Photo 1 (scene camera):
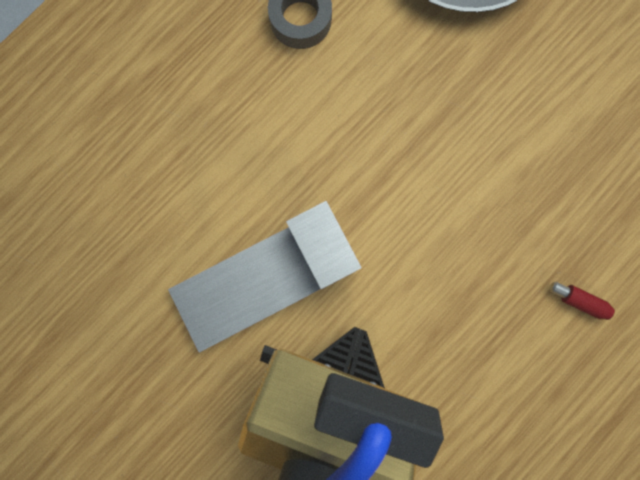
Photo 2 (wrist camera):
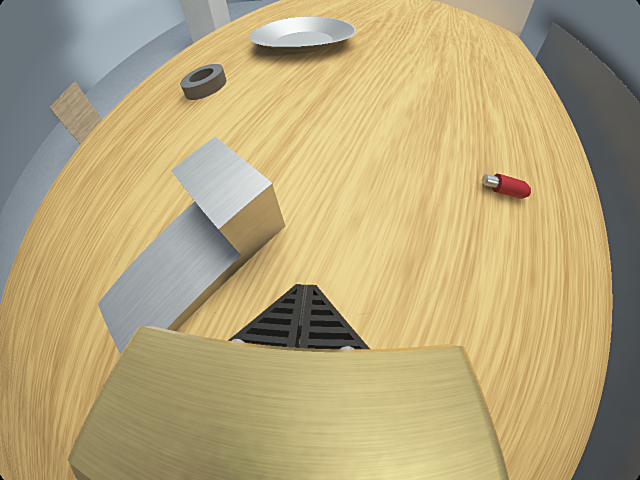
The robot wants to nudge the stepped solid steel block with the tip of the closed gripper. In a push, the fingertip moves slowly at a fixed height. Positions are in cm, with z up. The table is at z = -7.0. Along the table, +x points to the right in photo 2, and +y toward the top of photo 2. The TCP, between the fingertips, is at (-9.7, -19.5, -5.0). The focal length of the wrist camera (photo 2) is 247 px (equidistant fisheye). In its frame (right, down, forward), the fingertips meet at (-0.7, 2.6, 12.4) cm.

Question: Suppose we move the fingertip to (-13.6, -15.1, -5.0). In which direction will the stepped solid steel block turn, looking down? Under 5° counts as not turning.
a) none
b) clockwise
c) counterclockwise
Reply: c

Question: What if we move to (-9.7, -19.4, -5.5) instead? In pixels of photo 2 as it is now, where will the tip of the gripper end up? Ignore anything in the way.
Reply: (306, 289)
